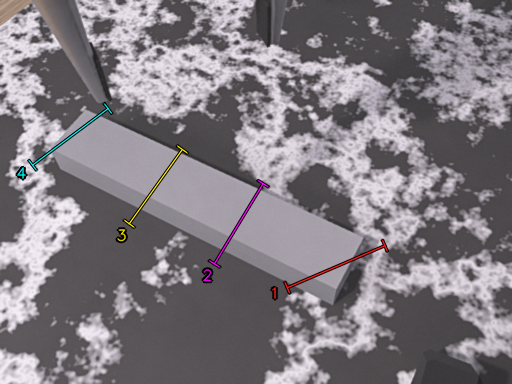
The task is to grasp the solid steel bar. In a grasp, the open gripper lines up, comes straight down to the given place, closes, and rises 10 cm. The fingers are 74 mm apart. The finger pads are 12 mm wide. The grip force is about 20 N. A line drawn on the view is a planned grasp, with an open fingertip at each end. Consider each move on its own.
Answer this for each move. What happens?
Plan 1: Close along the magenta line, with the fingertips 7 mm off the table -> It swings in the fingers, since they grip too far from its center of mass.
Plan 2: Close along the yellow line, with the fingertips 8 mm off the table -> It swings in the fingers, since they grip too far from its center of mass.
